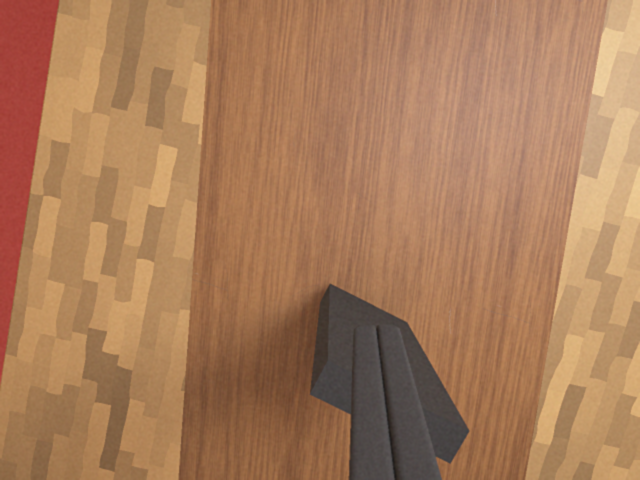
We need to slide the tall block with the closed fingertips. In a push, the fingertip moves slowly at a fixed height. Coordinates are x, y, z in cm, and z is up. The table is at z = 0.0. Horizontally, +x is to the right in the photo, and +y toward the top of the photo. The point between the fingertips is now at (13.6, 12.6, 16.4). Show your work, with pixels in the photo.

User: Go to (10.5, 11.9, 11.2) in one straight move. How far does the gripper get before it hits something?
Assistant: Path of the gripper's tip: (375, 332) to (278, 305)
Height above the table: 16.4 cm to 11.2 cm
Nothing is in the way.
Answer: All the way
